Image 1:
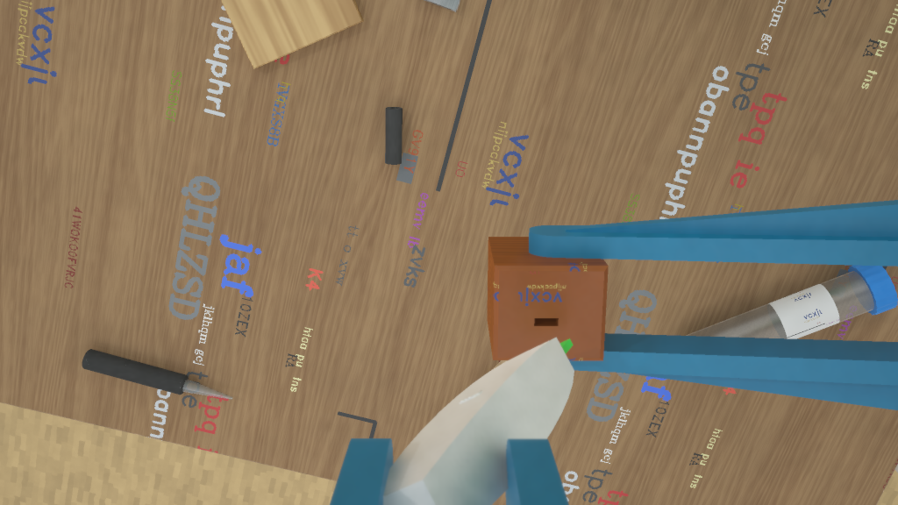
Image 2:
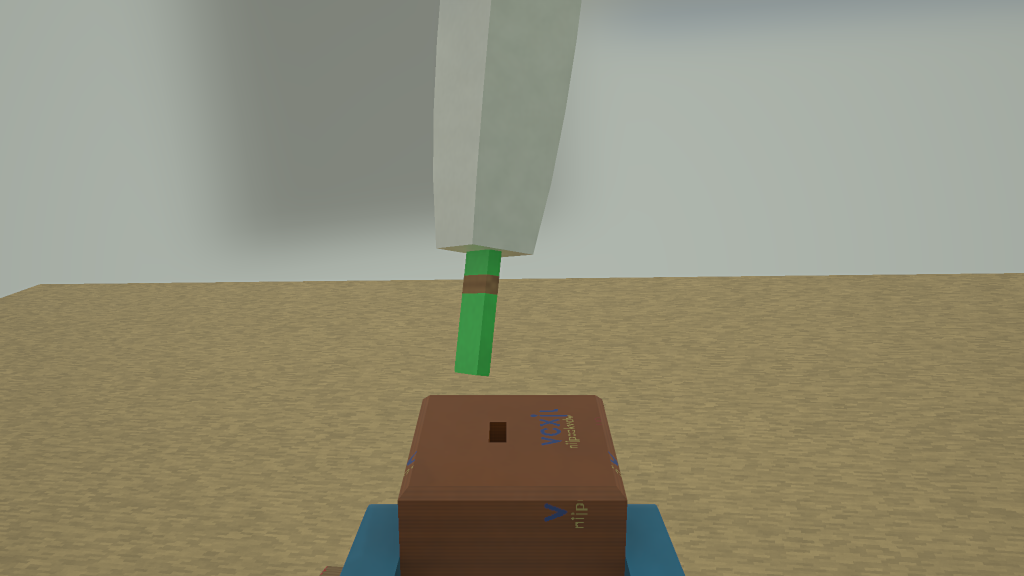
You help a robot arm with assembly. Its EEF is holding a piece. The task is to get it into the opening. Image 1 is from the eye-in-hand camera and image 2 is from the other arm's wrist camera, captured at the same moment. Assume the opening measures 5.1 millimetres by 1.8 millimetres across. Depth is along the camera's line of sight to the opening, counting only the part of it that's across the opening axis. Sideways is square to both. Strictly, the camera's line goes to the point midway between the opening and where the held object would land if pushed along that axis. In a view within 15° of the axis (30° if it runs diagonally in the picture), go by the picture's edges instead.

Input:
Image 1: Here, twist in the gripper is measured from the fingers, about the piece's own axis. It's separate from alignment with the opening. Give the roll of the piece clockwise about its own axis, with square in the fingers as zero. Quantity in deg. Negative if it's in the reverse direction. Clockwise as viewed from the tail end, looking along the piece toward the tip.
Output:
-30
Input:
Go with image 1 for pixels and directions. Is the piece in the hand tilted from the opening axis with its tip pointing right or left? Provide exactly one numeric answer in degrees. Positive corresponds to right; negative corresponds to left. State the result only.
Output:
16
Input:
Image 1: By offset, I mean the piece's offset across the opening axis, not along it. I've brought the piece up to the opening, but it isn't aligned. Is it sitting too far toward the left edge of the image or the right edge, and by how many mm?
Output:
The right edge, 1.2 mm
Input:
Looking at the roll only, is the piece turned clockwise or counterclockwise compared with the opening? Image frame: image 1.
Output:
Counterclockwise
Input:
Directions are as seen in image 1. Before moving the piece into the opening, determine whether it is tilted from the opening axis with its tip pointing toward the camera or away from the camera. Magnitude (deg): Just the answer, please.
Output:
Away, 13°
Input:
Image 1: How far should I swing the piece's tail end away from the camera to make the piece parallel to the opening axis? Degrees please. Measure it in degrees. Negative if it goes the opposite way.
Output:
13
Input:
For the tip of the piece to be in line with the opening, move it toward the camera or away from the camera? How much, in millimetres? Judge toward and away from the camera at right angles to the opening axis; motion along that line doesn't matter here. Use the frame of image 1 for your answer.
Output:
Toward, 3.2 mm
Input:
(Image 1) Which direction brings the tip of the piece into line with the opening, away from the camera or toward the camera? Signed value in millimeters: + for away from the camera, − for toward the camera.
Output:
-3.2
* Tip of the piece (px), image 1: (561, 346)
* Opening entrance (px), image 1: (546, 322)
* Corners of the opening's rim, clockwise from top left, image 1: (534, 318), (558, 318), (558, 326), (534, 326)
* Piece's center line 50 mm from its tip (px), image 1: (488, 430)
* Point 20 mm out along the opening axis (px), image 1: (559, 357)
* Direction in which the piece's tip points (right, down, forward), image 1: [0.34, -0.12, 0.93]
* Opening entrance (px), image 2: (497, 431)
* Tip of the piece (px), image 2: (471, 374)
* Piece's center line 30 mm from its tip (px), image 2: (500, 83)
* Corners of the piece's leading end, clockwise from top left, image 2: (454, 372), (466, 373), (489, 376), (476, 375)
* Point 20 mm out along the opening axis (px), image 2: (496, 246)
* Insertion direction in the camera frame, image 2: [0.00, 0.96, 0.27]
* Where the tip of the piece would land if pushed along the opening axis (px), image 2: (472, 441)
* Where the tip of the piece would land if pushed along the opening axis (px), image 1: (556, 333)
